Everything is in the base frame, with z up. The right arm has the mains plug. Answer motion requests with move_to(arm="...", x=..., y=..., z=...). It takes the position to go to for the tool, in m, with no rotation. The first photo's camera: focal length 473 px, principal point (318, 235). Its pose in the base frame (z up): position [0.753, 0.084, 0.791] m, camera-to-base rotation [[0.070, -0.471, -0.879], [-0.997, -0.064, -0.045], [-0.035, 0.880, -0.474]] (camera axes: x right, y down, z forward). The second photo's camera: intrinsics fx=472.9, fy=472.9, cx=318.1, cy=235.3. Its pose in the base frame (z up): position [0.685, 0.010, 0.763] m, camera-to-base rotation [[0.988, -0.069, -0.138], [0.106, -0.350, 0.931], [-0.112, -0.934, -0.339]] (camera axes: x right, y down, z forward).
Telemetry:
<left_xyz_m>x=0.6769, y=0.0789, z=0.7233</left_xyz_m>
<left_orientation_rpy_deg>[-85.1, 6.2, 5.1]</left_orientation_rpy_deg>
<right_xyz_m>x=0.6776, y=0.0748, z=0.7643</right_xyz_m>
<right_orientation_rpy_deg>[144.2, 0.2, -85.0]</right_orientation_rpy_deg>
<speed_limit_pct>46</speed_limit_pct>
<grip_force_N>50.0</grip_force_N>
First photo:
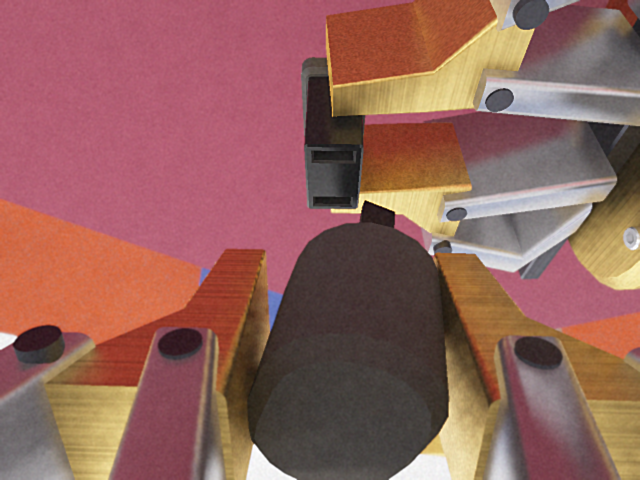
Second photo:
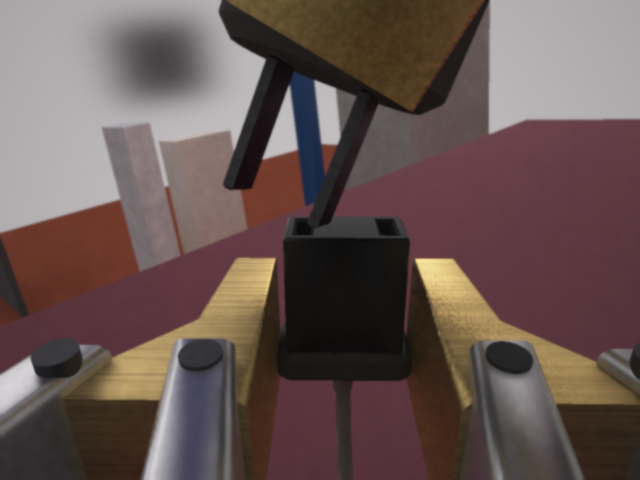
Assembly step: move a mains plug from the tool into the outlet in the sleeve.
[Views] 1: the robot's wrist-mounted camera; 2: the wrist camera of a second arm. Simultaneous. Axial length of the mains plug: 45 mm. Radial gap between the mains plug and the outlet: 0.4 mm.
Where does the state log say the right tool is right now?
x=0.6776, y=0.0748, z=0.7643
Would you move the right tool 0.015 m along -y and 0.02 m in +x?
move_to(arm="right", x=0.6976, y=0.0598, z=0.7643)
